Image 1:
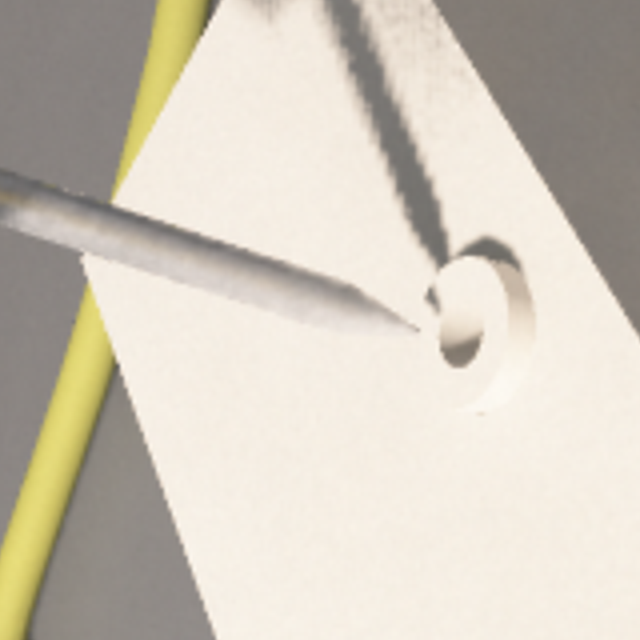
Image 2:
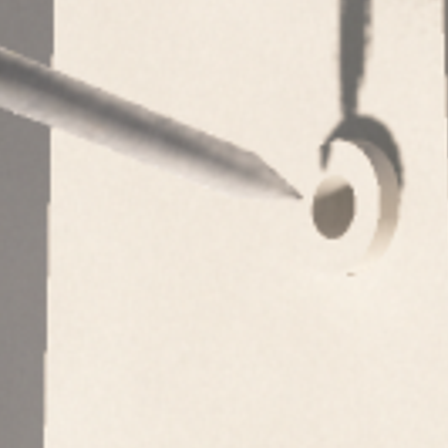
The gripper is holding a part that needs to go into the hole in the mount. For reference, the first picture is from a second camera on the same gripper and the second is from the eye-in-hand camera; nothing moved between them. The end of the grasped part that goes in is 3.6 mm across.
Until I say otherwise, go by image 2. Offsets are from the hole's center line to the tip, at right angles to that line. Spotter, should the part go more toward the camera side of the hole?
Yes

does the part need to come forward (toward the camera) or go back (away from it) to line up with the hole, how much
forward, 1.5 mm

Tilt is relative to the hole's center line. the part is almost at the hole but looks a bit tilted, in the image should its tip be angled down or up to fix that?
its tip should be angled up.

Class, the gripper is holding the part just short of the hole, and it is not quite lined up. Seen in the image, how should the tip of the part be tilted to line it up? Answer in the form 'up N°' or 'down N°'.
up 20°

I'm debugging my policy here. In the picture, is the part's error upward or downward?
Upward

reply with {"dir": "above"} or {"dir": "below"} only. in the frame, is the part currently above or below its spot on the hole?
{"dir": "above"}

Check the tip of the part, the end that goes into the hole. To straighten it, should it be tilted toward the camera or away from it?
Away from it

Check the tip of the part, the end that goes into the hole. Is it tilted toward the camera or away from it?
Toward the camera
